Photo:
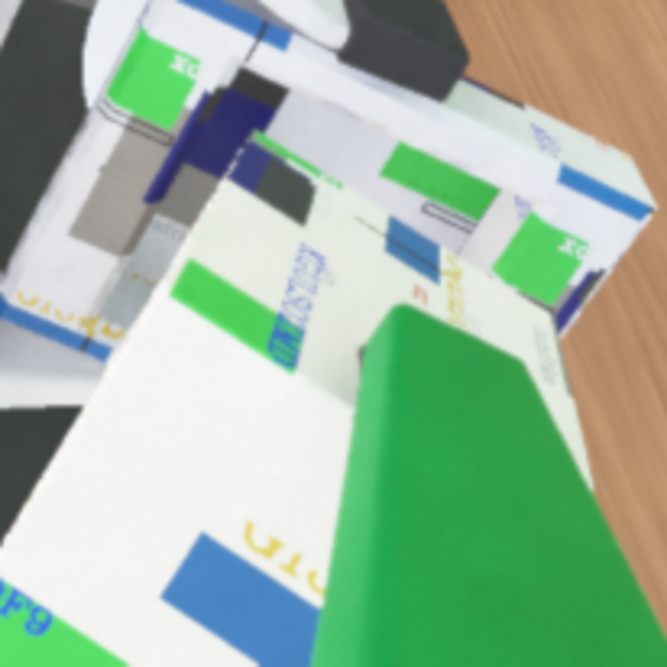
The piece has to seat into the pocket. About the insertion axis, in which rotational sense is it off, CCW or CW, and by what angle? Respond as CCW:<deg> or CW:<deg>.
CW:2
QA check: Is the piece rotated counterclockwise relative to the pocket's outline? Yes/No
No
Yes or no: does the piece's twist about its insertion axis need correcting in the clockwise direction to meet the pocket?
No
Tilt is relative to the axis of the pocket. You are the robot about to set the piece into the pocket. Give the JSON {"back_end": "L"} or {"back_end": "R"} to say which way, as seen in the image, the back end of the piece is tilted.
{"back_end": "L"}
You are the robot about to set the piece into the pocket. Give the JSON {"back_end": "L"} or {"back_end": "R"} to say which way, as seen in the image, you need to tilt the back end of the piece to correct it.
{"back_end": "R"}
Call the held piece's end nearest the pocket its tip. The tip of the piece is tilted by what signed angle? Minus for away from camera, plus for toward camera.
-14°
